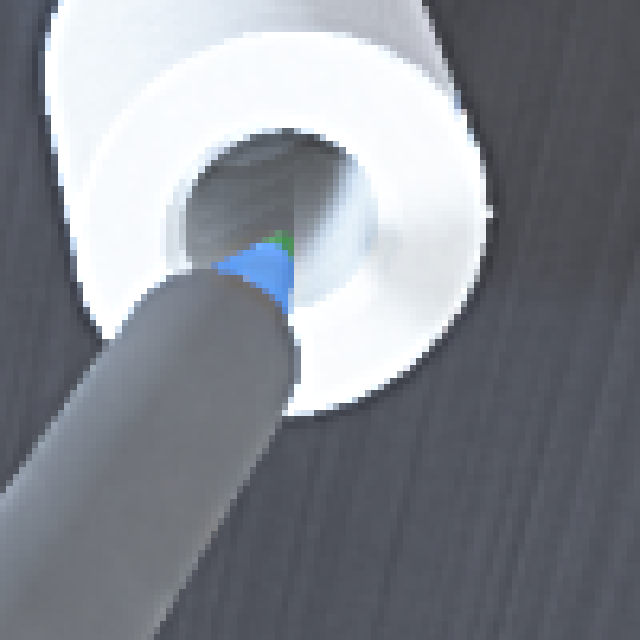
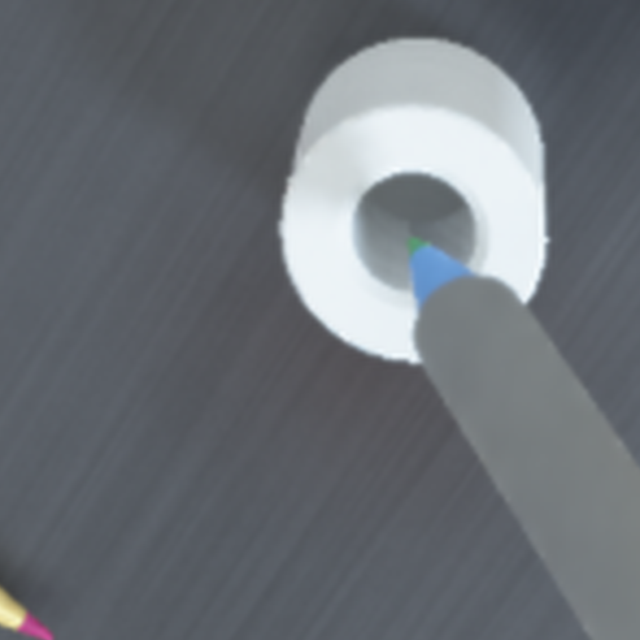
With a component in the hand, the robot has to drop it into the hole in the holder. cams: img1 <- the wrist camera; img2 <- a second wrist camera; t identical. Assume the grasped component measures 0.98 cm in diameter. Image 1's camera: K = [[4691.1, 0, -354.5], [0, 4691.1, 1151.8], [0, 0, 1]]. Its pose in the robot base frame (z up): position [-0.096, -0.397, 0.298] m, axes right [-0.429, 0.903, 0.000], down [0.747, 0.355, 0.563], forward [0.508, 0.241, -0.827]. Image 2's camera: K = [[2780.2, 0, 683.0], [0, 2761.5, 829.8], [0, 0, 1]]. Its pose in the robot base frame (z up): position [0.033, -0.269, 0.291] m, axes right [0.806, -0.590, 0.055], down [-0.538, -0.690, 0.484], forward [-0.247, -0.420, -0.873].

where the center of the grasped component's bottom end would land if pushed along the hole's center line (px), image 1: [282, 230]
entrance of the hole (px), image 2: [413, 236]
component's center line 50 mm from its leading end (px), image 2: [608, 539]
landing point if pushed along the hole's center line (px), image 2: [413, 237]
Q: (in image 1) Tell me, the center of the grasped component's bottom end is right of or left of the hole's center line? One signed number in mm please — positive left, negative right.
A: 0.0
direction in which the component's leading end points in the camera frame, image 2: [-0.36, -0.59, 0.72]
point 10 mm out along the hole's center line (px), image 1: [303, 305]
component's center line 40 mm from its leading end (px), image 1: [86, 550]
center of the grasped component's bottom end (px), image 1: [285, 240]
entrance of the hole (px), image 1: [282, 231]
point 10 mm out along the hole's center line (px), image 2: [410, 272]
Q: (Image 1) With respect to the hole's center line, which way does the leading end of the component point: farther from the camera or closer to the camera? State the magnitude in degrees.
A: farther, 7°
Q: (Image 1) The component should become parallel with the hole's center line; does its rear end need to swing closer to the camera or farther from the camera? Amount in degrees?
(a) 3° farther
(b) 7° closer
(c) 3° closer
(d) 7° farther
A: d
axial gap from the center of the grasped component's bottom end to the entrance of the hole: 1.4 mm
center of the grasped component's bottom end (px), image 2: [412, 241]
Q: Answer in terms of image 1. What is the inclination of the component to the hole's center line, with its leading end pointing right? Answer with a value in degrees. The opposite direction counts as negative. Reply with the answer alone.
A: 19
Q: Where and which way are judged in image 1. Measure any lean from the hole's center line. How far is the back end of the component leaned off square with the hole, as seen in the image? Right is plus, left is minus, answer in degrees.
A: -19°
